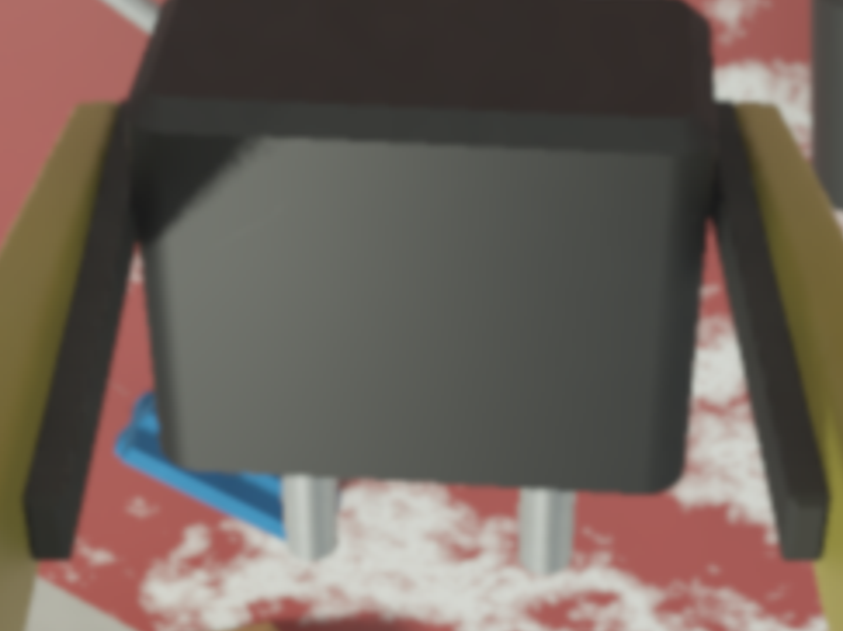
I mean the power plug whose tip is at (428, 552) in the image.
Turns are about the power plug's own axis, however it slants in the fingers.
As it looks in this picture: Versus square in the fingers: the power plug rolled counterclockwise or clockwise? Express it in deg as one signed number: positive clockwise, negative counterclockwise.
4.7

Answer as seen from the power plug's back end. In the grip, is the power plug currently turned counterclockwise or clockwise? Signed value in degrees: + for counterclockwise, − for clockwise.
-4.7

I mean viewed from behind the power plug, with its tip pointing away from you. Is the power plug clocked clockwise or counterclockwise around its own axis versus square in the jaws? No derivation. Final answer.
clockwise

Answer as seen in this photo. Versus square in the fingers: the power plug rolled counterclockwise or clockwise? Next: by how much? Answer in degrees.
clockwise, 4.7°
